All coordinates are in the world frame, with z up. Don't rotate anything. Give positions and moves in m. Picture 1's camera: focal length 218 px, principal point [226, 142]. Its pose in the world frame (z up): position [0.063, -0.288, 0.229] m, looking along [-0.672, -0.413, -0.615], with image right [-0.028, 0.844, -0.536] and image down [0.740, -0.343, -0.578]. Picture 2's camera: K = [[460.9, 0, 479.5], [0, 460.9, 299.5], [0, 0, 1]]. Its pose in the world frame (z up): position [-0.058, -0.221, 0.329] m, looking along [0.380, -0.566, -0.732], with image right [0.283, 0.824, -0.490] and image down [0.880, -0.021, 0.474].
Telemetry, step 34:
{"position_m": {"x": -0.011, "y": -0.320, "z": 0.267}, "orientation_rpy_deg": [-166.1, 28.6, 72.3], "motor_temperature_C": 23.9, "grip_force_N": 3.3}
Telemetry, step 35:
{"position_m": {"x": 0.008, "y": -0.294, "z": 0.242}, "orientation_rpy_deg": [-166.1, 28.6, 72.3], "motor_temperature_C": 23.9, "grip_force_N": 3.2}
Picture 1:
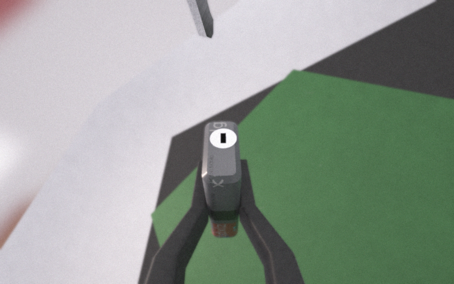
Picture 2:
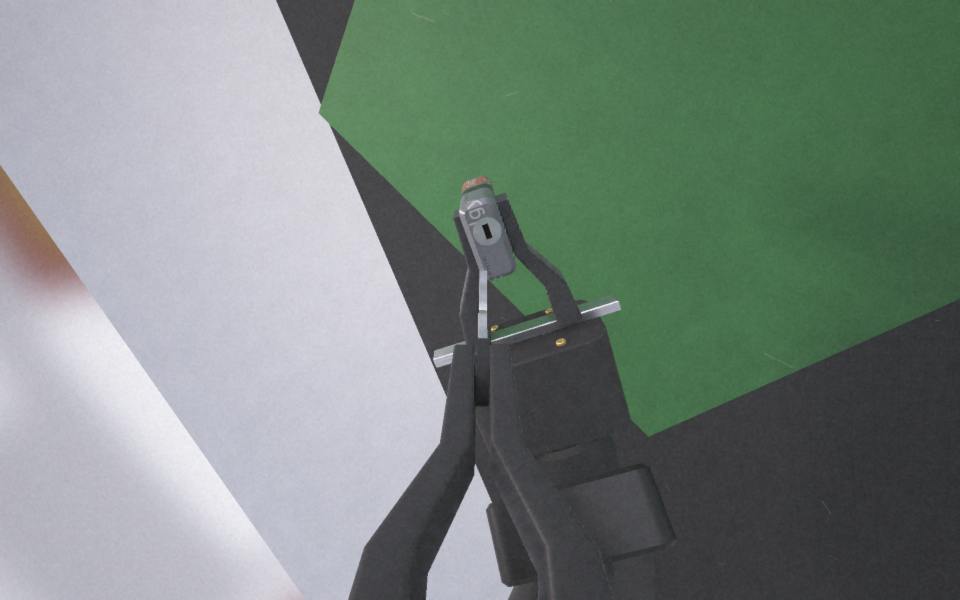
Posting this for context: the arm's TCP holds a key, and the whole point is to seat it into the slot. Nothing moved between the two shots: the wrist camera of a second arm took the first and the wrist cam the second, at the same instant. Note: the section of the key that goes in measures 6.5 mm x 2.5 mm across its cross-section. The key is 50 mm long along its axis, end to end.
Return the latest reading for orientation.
[-166.1, 28.6, 72.3]
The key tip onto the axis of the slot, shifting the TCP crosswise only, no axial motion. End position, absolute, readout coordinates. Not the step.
{"x": 0.007, "y": -0.291, "z": 0.240}
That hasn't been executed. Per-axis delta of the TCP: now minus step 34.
{"x": 0.019, "y": 0.026, "z": -0.025}
